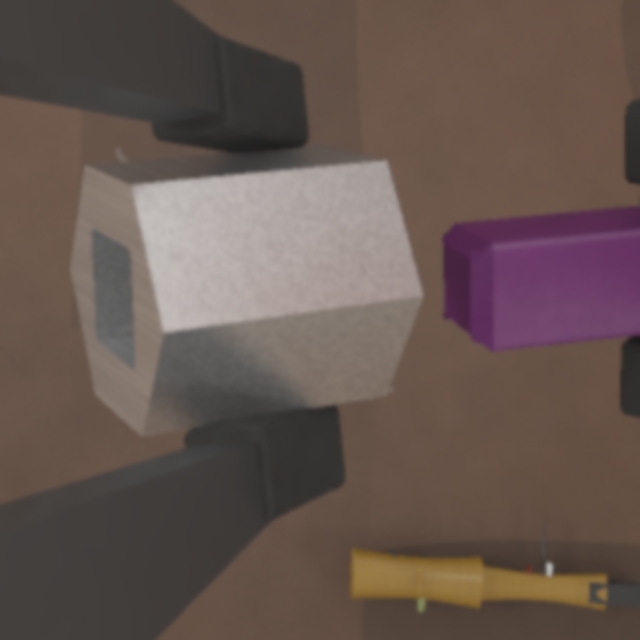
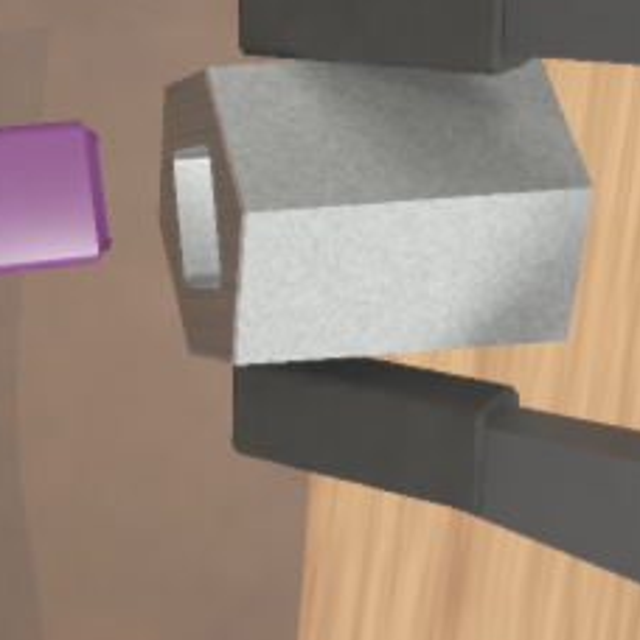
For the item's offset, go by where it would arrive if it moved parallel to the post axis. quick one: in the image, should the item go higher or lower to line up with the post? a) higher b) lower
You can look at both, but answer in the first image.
b
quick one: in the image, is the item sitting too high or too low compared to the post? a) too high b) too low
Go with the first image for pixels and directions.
a
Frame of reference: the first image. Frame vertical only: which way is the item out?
Toward the top
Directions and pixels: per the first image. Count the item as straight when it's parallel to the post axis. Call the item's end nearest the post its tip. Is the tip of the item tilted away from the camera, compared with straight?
Yes
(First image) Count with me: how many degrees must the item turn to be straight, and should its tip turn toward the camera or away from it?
12 degrees, toward the camera.
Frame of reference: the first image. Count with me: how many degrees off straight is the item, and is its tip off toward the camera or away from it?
12 degrees, away from the camera.
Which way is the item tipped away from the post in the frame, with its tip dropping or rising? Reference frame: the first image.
rising
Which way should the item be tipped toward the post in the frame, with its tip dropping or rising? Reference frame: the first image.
dropping
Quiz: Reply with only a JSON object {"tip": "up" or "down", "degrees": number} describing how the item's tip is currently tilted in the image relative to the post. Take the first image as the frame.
{"tip": "up", "degrees": 2}
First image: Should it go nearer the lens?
Yes
